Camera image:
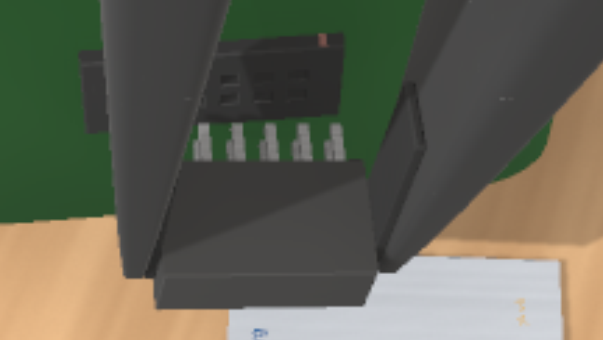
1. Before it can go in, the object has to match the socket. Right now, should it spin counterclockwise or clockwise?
counterclockwise
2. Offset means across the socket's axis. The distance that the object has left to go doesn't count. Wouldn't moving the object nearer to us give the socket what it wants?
Yes
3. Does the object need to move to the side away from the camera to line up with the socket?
No
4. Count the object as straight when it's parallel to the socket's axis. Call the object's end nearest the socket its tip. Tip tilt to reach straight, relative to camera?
3° away from the camera.
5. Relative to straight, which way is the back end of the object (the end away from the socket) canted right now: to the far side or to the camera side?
Far side
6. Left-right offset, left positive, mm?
-4.9 mm
